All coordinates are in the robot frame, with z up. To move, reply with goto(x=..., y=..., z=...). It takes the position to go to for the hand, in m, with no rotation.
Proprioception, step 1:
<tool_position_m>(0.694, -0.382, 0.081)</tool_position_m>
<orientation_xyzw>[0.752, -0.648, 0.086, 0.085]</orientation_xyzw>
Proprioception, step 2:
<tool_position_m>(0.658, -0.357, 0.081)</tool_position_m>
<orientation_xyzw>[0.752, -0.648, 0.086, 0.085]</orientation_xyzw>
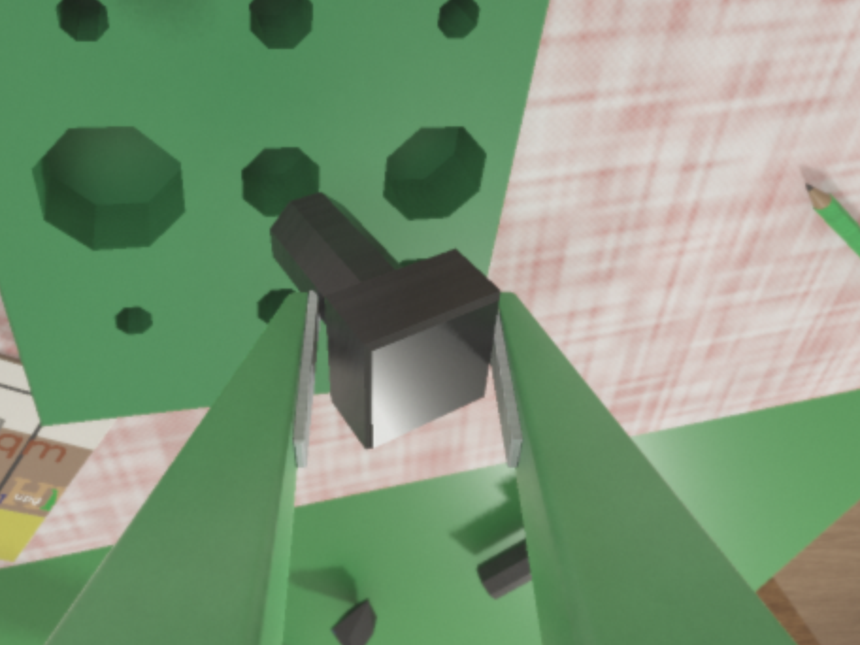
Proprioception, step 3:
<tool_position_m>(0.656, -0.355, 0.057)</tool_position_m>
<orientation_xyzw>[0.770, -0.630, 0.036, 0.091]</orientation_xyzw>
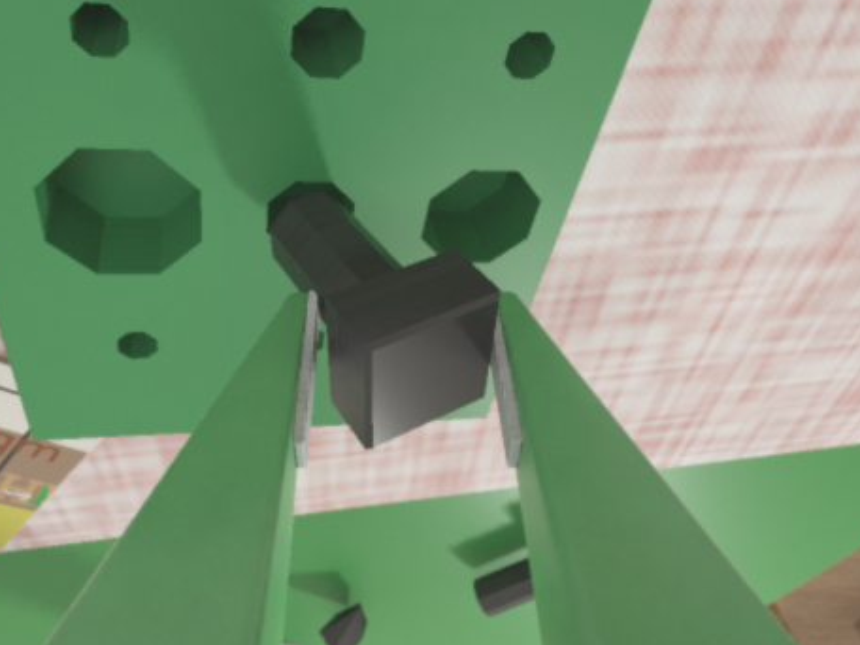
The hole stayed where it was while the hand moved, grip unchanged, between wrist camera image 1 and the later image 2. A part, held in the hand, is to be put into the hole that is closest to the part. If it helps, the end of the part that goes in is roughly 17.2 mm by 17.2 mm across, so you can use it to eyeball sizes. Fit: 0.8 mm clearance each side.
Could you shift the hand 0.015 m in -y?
goto(x=0.656, y=-0.370, z=0.057)

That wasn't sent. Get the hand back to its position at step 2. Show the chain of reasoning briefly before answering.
Now at (0.656, -0.355, 0.057)
Move by (0.002, -0.002, 0.024)
x: 0.656 + 0.002 = 0.658
y: -0.355 - 0.002 = -0.357
z: 0.057 + 0.024 = 0.081
Final answer: goto(x=0.658, y=-0.357, z=0.081)
